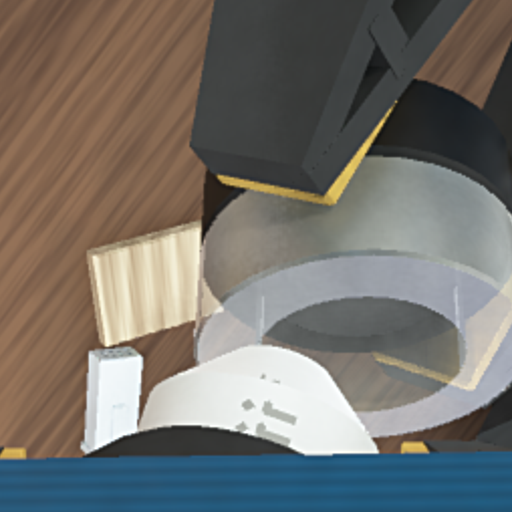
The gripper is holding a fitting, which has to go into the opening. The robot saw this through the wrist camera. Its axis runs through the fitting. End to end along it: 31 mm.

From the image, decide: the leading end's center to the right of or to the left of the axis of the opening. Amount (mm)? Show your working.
Leading end at (280, 375), opening at (359, 359)
Gap along the axis ≈ 10.2 mm
Pushed straight in, it lands at (281, 284)
Its miss has a component of 77.1 px to the left
Scale that way ≈ 10.02 px/mm
Offset = 77.1 / 10.02 = 7.7 mm
Answer: 7.7 mm left
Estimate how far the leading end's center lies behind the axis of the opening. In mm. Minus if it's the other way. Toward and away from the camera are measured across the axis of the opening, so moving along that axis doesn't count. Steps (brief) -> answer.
Leading end at (280, 375), opening at (359, 359)
Gap along the axis ≈ 10.2 mm
Pushed straight in, it lands at (281, 284)
Its miss has a component of 76.5 px toward the viewer
Scale that way ≈ 5.8 px/mm
Offset = 76.5 / 5.8 = 13.2 mm
Answer: -13.2
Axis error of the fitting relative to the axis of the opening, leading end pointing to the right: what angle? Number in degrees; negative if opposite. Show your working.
Leading end at (280, 375)
10 mm back along its center line: (250, 473)
If it were straight, that would be at (278, 474)
The difference has a component of 28.3 px to the left
At about 11.56 px/mm, that's 28.3 / 11.56 = 2.4 mm
Its back end leans asin(2.4 / 10) = 14° that way, so its leading end points to the right
Answer: +14
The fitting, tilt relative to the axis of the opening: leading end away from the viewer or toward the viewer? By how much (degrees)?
2° toward
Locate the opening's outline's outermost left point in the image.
(255, 361)
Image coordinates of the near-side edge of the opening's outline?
(362, 296)
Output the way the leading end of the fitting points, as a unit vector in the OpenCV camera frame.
[0.28, -0.89, 0.37]
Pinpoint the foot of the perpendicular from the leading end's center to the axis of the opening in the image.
(361, 444)
